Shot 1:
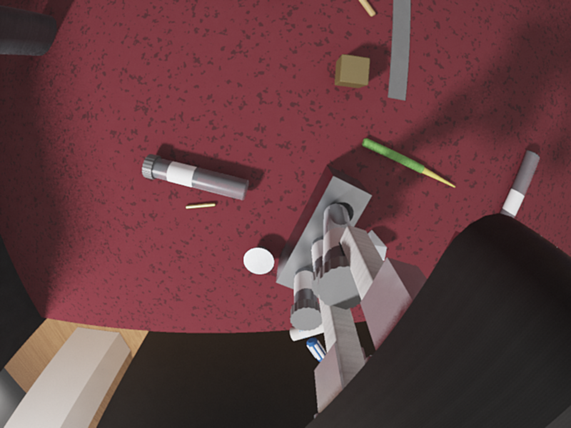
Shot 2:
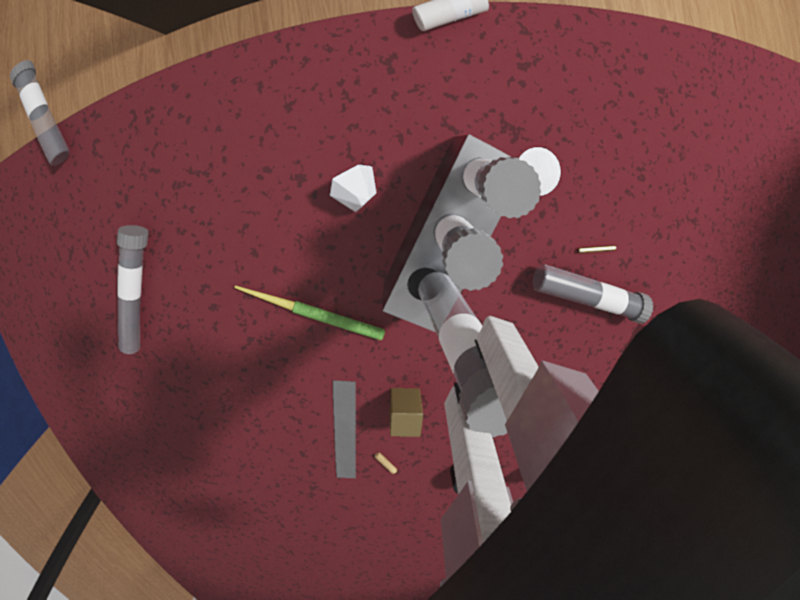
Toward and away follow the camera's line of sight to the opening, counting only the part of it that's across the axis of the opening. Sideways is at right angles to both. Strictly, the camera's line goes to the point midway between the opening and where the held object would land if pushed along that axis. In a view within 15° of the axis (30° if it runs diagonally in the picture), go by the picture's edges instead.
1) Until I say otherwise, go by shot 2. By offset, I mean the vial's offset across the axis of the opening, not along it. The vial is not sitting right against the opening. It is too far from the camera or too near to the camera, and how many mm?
Too far from the camera, by 2.2 mm.
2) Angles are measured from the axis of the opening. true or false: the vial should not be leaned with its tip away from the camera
false
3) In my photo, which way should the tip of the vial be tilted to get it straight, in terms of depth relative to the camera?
Away from the camera
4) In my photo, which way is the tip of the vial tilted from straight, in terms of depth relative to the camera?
Toward the camera
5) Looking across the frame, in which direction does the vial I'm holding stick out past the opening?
To the right.
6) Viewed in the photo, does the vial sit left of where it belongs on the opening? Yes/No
No
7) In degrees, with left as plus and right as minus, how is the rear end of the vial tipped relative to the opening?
-4.7°
